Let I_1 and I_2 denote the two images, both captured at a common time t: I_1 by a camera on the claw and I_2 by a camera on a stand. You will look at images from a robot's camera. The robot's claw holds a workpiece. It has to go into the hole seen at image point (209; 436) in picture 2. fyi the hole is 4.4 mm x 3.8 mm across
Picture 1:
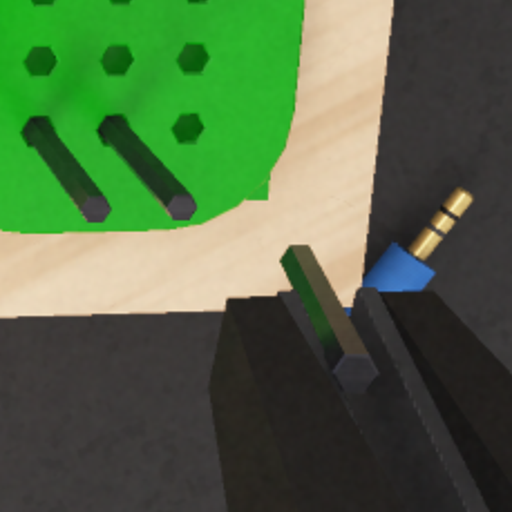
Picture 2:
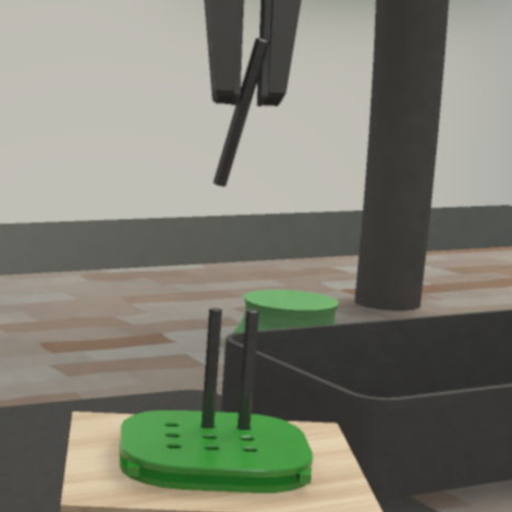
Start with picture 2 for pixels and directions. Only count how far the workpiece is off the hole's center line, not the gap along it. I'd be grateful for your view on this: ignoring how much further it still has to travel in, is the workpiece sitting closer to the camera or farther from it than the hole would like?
farther

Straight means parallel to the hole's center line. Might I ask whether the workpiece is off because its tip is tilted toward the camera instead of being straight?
No

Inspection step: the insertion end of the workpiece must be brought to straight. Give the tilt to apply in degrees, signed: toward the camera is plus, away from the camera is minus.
5°

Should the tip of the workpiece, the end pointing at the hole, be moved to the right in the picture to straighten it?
Yes

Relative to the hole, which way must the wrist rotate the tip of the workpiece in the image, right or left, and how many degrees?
Right, 13 degrees

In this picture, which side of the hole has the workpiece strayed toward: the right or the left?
It has strayed toward the left.
